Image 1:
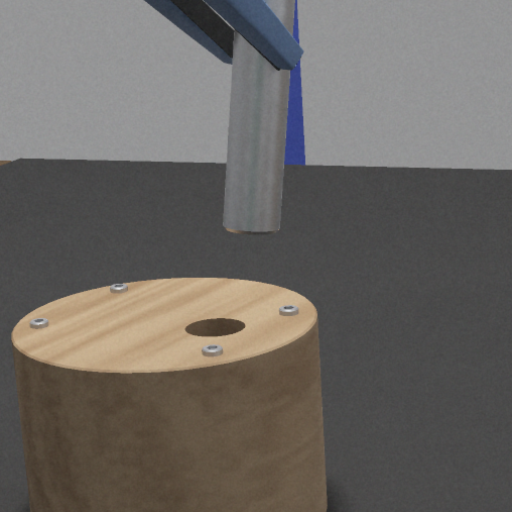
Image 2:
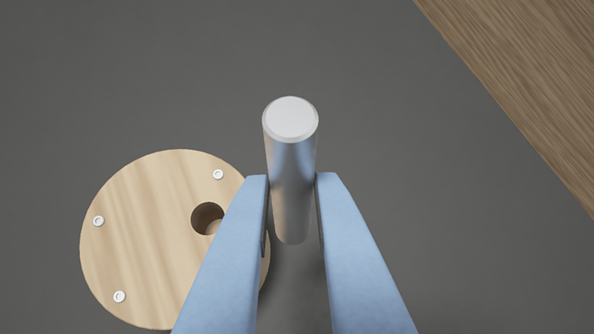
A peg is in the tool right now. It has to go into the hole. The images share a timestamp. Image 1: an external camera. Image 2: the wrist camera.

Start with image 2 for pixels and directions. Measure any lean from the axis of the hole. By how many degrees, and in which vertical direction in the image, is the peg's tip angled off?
8.2° down
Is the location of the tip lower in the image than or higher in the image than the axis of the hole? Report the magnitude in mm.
13.0 mm lower
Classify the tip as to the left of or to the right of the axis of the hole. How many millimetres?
40.5 mm right
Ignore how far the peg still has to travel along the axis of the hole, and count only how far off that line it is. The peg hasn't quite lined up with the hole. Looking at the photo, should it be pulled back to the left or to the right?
It should be pulled back to the left.
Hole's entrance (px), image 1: (215, 327)
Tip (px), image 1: (251, 230)
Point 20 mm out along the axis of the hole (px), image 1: (210, 255)
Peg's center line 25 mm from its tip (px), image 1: (257, 124)
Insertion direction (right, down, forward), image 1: [0.11, 0.96, 0.28]
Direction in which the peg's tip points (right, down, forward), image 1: [-0.03, 0.97, 0.22]
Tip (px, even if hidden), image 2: (292, 229)
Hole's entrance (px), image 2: (207, 218)
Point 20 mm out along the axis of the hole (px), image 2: (198, 207)
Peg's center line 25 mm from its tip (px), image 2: (292, 202)
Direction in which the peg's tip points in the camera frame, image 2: [-0.01, 0.47, 0.88]
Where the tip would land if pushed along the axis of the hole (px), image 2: (293, 246)
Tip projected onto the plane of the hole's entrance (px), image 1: (260, 376)
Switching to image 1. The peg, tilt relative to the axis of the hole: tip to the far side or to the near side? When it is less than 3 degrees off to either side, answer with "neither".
Near side
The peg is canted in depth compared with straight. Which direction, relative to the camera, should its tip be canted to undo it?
Away from the camera
